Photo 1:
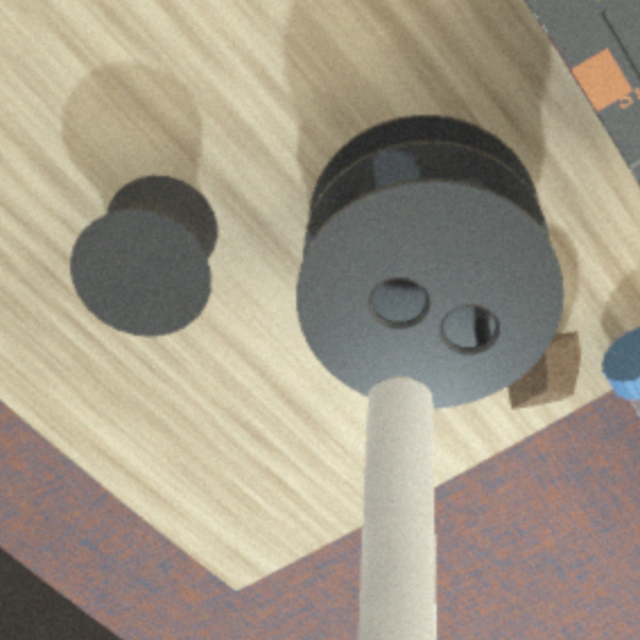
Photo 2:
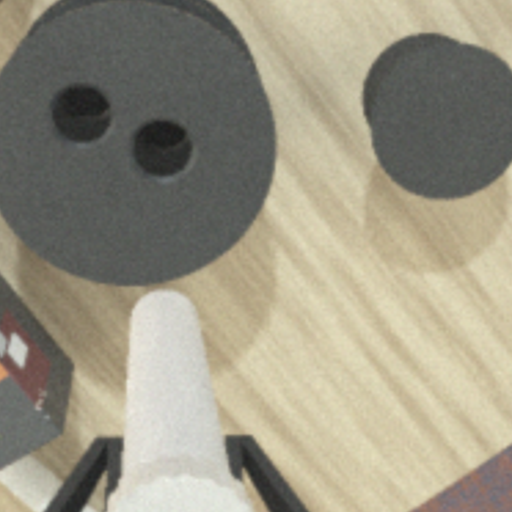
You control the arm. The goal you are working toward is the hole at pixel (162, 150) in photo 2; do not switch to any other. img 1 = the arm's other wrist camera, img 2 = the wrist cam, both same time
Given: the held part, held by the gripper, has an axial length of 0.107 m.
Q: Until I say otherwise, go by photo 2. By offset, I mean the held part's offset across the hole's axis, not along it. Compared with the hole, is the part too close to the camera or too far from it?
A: Too far
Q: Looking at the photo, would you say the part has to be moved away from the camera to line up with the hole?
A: No
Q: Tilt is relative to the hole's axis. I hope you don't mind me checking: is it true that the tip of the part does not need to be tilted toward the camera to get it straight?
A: No
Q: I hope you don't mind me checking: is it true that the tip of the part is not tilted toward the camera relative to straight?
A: Yes
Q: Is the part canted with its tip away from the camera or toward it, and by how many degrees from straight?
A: Tip away from the camera, 12°
